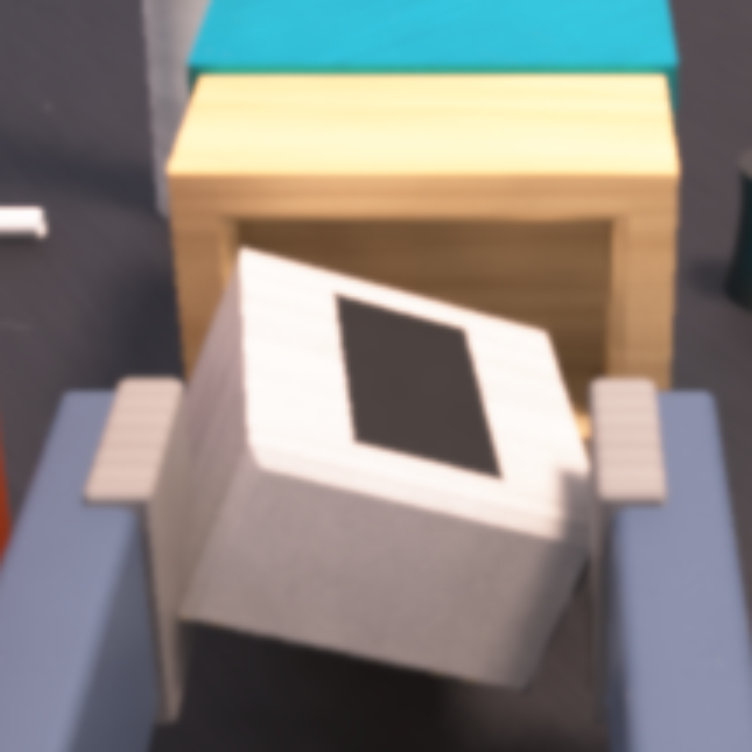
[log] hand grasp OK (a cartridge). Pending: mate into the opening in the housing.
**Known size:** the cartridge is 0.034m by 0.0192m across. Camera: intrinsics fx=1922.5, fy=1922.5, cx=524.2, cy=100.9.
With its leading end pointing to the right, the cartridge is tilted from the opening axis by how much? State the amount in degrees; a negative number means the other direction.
-9
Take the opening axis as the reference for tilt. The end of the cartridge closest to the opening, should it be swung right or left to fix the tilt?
It should be swung right.
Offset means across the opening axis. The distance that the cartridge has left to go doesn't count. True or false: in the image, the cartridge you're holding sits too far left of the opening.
True
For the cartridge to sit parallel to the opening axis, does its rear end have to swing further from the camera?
yes
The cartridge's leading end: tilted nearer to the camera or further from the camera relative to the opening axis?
further
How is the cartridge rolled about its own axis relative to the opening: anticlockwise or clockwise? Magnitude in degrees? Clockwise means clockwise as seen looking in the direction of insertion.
clockwise, 22 degrees
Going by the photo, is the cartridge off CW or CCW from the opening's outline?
It's off 22° CW.
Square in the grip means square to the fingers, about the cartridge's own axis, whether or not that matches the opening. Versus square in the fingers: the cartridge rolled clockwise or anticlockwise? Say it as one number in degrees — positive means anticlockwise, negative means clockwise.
-22
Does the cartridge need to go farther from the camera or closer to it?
Closer to the camera, by 2.2 mm.
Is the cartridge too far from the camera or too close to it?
Too far from the camera, by 2.2 mm.
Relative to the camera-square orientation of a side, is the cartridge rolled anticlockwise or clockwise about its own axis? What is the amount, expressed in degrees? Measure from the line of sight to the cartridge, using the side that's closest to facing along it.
clockwise, 28 degrees
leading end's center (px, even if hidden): (363, 361)
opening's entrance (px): (426, 329)
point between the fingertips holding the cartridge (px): (391, 492)
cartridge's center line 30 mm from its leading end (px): (389, 531)
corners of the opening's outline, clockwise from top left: (234, 228), (613, 228), (609, 425), (249, 425)
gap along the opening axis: 4.1 mm
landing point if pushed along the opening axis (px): (366, 340)
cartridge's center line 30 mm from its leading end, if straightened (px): (339, 544)
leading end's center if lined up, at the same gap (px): (424, 350)
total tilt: 9 degrees
